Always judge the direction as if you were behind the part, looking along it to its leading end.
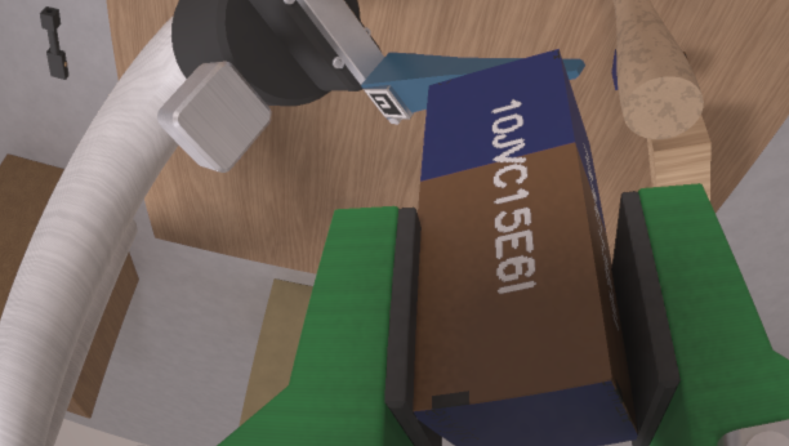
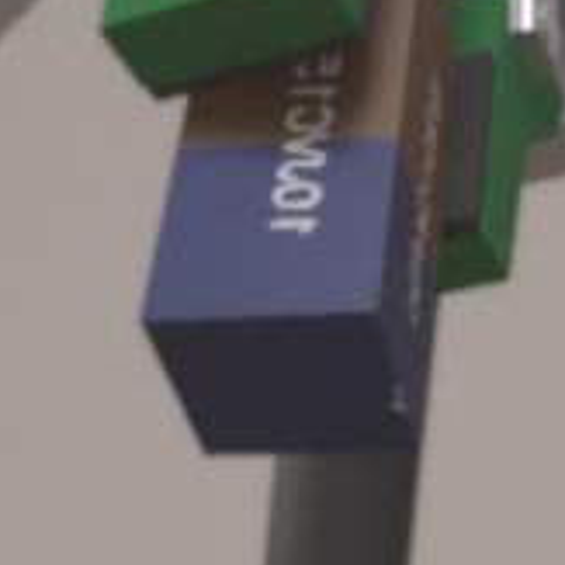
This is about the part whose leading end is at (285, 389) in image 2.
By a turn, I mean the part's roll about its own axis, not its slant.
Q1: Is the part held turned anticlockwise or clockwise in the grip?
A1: Anticlockwise
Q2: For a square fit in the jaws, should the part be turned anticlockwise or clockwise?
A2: Clockwise
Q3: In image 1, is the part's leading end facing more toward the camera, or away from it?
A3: Away
